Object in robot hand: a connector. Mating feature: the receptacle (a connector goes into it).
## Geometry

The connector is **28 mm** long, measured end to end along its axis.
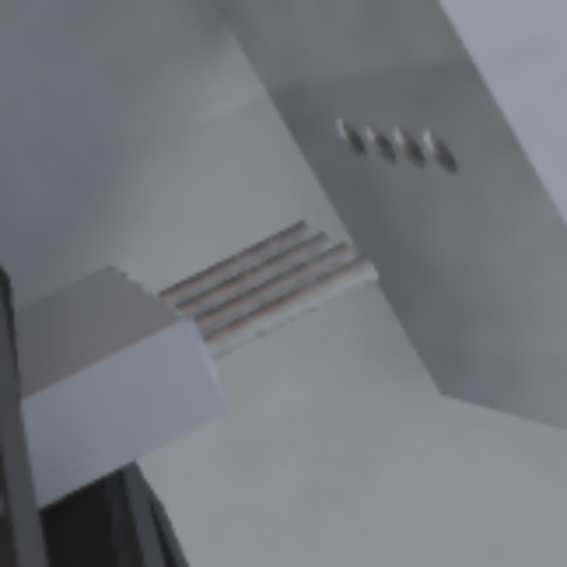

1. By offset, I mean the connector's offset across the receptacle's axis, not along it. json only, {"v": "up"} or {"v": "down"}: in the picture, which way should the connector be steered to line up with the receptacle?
{"v": "up"}

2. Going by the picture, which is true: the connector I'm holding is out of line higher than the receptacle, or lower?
lower

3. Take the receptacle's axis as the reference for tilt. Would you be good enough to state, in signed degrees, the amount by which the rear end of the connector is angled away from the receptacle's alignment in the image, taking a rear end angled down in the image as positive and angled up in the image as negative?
-7.7°

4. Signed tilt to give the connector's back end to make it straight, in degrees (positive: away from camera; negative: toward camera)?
-5.6°

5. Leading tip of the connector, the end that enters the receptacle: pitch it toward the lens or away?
Away
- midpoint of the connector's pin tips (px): [338, 249]
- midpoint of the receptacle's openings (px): [394, 145]
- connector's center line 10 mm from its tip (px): [85, 376]
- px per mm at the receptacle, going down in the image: 28.7
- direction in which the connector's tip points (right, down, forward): [0.89, -0.42, 0.15]
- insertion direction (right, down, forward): [0.82, -0.51, 0.26]
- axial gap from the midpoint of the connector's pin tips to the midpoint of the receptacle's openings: 3.8 mm
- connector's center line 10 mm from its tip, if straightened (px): [109, 408]
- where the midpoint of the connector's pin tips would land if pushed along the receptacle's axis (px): [423, 190]
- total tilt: 9.5°
